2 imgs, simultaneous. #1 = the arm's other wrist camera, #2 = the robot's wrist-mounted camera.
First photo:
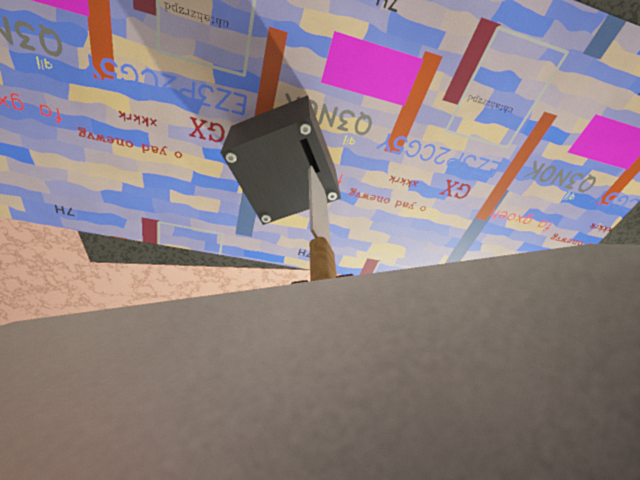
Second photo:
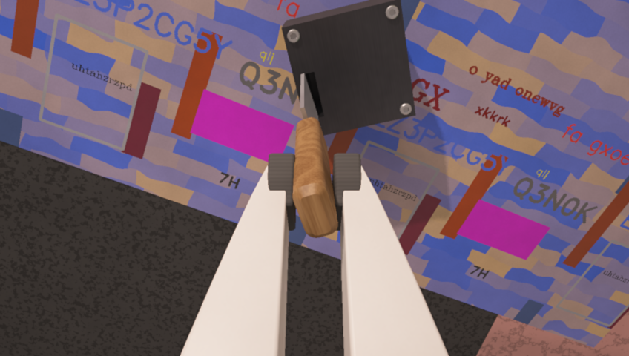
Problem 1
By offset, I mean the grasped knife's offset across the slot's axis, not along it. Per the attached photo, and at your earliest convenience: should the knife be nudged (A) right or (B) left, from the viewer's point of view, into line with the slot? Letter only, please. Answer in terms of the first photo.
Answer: B
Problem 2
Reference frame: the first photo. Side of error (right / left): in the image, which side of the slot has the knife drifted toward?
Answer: Right
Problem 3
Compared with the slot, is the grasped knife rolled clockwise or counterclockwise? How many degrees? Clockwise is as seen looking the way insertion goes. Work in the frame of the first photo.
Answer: 5 deg counterclockwise
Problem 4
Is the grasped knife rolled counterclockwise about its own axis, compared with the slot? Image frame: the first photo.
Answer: Yes
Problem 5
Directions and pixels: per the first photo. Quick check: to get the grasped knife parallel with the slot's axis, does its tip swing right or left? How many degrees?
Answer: 1 deg left
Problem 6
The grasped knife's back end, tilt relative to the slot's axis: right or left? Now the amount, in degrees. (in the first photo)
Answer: 1 deg left
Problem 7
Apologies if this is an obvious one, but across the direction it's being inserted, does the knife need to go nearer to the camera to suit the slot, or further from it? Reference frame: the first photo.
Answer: nearer
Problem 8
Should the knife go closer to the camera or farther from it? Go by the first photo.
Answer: Closer
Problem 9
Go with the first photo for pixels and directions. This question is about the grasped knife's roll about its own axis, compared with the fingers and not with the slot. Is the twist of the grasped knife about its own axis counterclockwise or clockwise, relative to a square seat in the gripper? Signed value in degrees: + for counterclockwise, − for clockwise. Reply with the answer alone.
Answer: 18
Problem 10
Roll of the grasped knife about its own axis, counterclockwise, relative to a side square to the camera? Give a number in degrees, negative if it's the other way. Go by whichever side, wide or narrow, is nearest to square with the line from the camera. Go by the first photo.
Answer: 22
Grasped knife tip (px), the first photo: (317, 178)
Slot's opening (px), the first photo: (310, 156)
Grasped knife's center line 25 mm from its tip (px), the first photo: (318, 198)
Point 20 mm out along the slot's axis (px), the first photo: (311, 169)
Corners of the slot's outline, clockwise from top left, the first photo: (299, 140), (306, 137), (320, 171), (313, 174)
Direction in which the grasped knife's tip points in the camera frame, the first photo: [-0.04, -0.62, 0.78]
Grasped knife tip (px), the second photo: (309, 92)
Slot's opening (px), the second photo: (315, 95)
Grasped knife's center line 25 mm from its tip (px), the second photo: (310, 104)
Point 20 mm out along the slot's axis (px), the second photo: (315, 104)
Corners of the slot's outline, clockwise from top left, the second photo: (305, 73), (314, 71), (324, 116), (315, 118)
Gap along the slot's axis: 19.6 mm
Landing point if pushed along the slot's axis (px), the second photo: (309, 84)
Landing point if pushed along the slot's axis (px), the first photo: (316, 164)
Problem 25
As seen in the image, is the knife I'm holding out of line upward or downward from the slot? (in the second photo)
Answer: upward
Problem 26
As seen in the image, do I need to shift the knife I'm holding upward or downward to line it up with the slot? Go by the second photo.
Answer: downward
